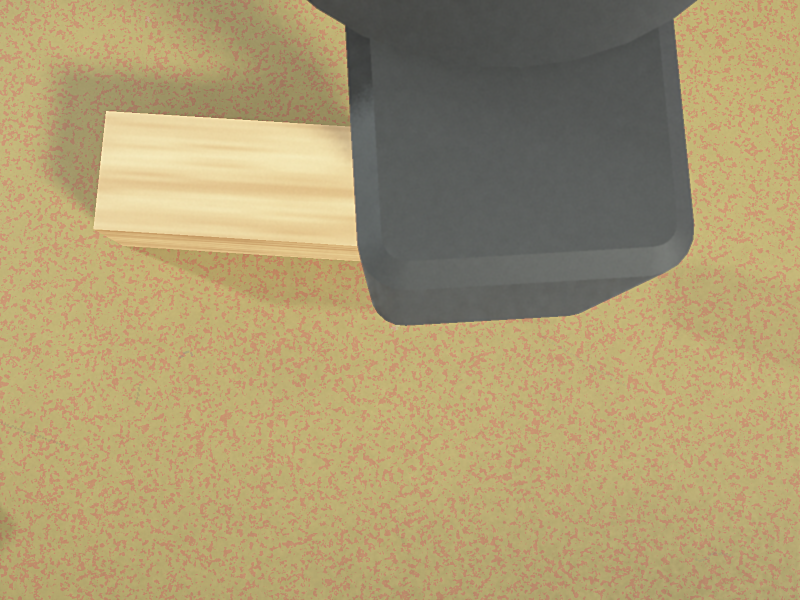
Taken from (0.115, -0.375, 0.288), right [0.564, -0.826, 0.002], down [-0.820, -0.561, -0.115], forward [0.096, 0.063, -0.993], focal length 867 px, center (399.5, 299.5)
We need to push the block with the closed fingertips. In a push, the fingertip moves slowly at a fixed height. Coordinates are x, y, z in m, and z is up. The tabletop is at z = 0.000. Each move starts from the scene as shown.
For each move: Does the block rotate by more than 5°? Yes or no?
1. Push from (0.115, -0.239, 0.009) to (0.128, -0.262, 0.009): No
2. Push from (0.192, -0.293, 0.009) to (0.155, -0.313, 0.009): Yes
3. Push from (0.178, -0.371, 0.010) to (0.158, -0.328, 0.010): No
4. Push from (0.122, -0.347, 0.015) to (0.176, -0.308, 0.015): Yes
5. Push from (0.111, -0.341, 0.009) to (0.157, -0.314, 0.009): Yes
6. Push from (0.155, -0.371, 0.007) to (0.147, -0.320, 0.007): No
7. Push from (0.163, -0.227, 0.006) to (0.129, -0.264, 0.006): Yes
